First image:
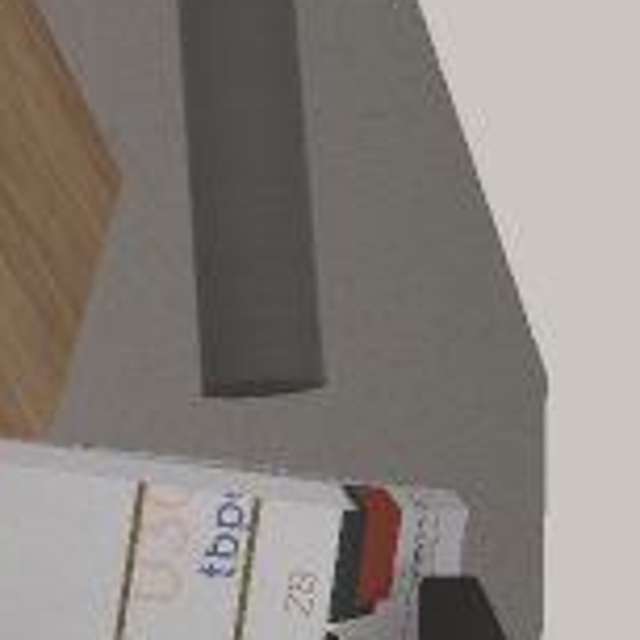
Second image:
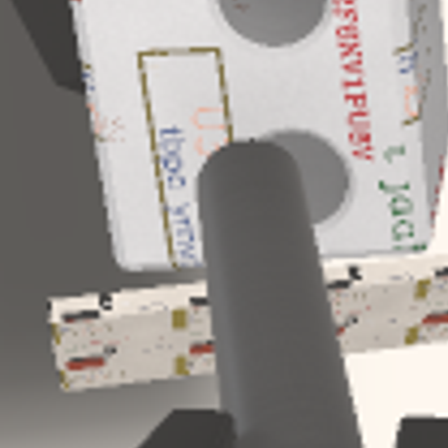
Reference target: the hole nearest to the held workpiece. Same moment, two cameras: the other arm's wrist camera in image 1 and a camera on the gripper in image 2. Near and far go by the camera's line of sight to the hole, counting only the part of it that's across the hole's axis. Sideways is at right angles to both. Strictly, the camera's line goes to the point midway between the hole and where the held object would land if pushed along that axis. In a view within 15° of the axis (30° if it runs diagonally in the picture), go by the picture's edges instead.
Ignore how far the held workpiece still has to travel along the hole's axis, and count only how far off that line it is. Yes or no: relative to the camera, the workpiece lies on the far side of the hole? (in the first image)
No
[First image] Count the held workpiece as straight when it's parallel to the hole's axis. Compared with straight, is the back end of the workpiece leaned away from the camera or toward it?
Away from the camera
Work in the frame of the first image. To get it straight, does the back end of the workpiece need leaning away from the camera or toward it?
Toward the camera
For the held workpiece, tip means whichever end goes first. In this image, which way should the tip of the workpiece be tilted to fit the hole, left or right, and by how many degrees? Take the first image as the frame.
Left, 12 degrees
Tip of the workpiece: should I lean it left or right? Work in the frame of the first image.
Left.
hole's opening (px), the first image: (226, 462)
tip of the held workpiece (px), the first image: (263, 388)
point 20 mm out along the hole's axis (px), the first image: (251, 290)
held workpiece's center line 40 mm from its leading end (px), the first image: (240, 52)
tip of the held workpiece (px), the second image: (249, 186)
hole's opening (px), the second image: (294, 183)
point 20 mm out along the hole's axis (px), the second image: (271, 246)
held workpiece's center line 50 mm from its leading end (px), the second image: (282, 381)
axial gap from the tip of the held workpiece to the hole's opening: 8.8 mm
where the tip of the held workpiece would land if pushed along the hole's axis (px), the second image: (260, 160)
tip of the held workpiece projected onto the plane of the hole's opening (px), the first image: (252, 466)
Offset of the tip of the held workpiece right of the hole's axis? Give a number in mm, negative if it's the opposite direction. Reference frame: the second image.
-5.5
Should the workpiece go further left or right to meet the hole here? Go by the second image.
right
